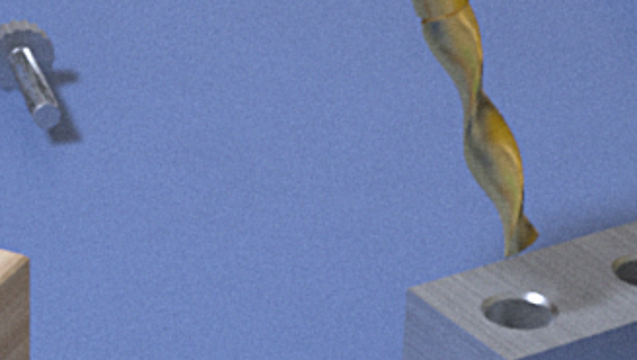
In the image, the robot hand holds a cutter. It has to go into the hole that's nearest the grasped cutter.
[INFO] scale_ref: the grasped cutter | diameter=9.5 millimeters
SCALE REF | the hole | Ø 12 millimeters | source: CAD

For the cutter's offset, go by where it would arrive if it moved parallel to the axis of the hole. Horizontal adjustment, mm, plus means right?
1 mm
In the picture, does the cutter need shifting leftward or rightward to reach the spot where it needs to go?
It needs shifting rightward.
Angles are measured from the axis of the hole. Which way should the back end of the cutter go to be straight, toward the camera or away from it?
Toward the camera, by 4°.
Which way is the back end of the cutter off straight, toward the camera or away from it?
Away from the camera, by 4°.
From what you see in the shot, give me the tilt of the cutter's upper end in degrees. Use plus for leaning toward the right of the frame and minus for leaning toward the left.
-22°
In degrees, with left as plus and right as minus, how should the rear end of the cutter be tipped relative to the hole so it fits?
-22°
